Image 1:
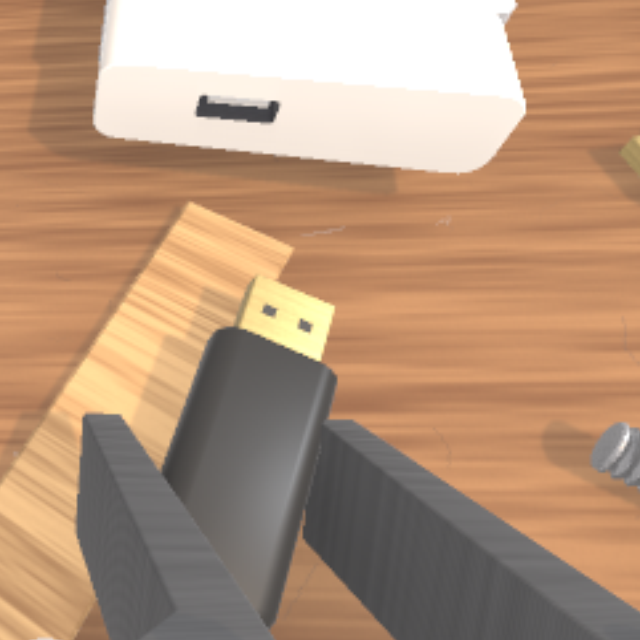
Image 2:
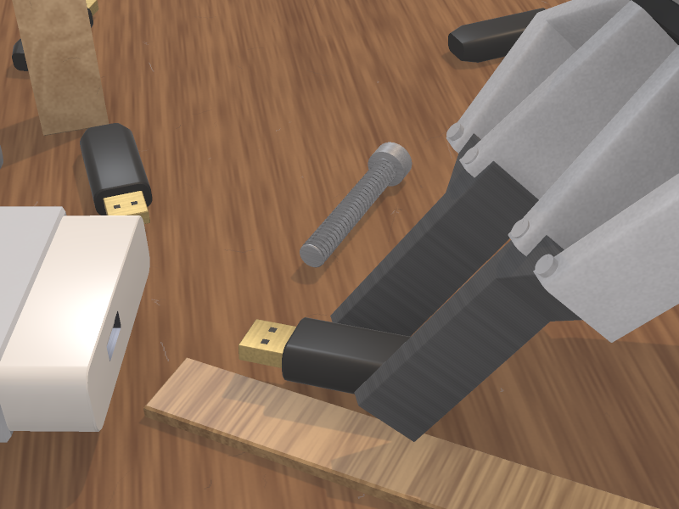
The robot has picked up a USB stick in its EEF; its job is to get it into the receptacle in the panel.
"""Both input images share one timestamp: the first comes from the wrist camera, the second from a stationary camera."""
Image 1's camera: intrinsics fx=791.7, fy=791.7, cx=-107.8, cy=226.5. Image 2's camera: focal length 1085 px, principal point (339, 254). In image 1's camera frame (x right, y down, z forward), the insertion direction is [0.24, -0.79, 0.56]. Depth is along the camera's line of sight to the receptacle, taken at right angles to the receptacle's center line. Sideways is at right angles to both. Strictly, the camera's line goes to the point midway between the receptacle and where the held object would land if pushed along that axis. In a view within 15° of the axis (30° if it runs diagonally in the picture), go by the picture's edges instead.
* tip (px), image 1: (290, 295)
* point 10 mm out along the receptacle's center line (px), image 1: (236, 153)
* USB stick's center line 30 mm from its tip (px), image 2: (364, 361)
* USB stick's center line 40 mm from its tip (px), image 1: (216, 533)
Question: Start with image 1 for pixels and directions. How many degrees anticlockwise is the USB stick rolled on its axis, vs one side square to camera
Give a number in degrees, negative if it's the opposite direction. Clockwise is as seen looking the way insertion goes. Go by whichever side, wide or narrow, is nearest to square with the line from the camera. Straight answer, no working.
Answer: -13
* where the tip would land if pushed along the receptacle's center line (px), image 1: (284, 154)
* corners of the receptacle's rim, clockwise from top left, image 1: (200, 94), (281, 101), (273, 124), (194, 116)
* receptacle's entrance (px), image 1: (236, 109)
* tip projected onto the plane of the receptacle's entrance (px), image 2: (128, 338)
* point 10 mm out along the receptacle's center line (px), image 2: (156, 335)
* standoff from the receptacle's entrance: 29.6 mm
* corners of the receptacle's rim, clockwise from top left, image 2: (117, 309), (121, 326), (109, 362), (106, 345)
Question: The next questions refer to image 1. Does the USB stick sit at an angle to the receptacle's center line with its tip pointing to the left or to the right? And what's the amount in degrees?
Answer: right, 14 deg
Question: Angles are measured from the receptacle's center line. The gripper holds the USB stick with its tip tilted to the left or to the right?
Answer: The tip is tilted to the right.
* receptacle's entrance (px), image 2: (113, 335)
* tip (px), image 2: (247, 339)
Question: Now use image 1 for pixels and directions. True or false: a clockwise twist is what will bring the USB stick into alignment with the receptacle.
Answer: False
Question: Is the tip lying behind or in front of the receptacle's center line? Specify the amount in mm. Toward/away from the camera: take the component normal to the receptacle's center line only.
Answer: behind, 12.0 mm
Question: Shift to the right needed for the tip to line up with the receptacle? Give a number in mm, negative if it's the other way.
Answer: -7.2
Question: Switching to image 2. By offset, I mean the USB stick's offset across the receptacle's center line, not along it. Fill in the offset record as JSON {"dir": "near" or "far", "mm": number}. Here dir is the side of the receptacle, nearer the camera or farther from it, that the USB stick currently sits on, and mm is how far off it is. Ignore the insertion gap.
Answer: {"dir": "far", "mm": 14.0}
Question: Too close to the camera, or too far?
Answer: Too far.
